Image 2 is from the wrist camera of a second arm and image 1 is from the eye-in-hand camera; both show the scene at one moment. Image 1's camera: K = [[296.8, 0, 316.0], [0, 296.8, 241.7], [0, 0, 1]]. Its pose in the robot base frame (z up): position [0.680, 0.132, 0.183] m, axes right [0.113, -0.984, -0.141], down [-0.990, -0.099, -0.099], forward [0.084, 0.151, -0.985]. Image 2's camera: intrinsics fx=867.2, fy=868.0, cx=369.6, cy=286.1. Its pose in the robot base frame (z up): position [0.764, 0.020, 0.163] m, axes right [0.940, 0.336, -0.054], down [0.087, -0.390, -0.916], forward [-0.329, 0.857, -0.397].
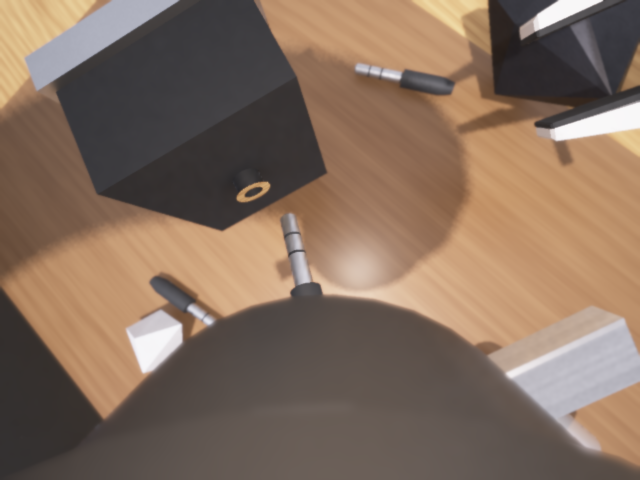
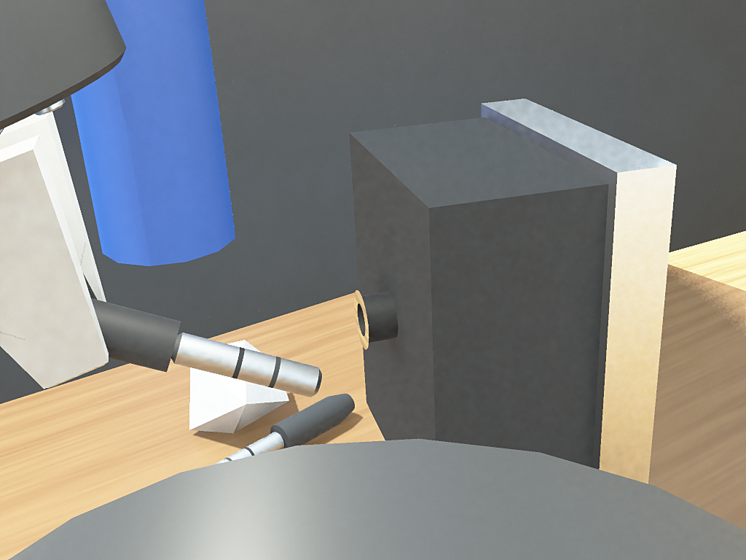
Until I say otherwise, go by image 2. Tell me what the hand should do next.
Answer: Tilt the held connector's rear end 24° down in the image and 3° away from the camera, pivoting on its leading end. Move the held connector 11 mm up in the image. Then guide it straight in.
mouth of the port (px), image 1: (253, 192)
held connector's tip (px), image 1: (287, 217)
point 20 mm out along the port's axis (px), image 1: (278, 242)
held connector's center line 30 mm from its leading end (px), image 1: (305, 289)
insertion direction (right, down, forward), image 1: [-0.46, -0.88, 0.15]
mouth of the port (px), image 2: (361, 319)
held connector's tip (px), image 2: (318, 383)
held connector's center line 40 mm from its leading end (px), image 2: (122, 333)
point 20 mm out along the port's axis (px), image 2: (266, 335)
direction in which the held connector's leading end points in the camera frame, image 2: [0.94, 0.26, 0.22]
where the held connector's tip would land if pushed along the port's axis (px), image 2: (370, 374)
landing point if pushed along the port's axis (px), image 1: (274, 192)
